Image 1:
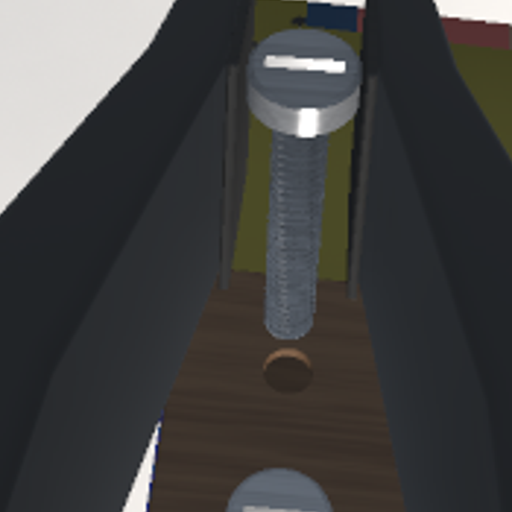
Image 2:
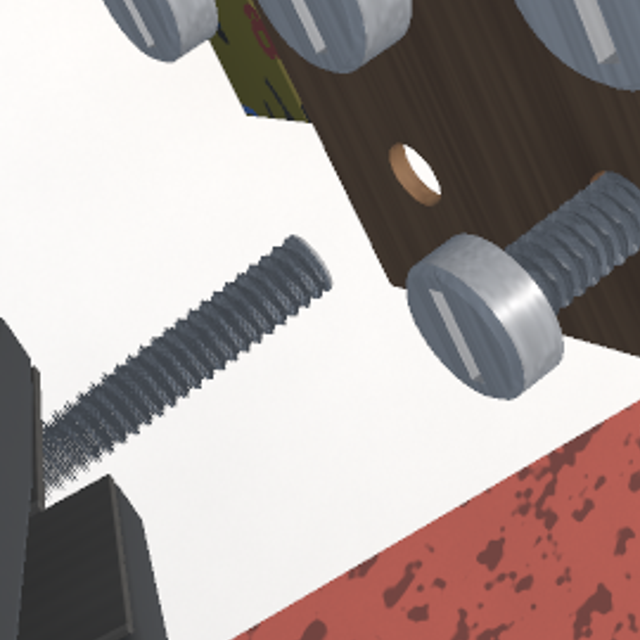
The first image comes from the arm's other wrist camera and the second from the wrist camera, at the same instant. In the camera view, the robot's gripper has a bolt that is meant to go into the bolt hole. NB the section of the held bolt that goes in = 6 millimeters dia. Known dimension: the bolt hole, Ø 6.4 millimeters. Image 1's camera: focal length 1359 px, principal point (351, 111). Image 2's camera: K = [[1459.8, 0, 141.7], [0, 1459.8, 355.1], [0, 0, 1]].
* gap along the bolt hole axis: 12.1 mm
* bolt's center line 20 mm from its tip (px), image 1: (295, 215)
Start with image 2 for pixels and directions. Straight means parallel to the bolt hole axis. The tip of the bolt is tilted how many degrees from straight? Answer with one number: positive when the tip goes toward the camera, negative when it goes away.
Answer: +5°
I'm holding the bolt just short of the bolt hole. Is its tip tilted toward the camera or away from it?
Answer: Toward the camera.
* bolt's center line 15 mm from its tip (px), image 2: (173, 365)
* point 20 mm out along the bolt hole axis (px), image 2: (236, 304)
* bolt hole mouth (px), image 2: (414, 175)
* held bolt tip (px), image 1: (288, 321)
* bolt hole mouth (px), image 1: (288, 371)
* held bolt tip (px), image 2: (312, 261)
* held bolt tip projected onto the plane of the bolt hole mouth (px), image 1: (281, 370)
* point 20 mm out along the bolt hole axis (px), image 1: (301, 286)
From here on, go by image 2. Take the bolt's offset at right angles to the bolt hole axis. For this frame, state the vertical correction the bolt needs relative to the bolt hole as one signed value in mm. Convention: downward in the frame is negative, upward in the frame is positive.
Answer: +0.8 mm
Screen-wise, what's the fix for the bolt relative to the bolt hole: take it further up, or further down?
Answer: Take it further up on the screen.
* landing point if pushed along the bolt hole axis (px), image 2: (418, 183)
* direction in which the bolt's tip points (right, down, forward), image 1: [-0.07, 0.69, 0.72]
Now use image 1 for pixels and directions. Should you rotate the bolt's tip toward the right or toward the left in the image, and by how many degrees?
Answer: Toward the left, 3°
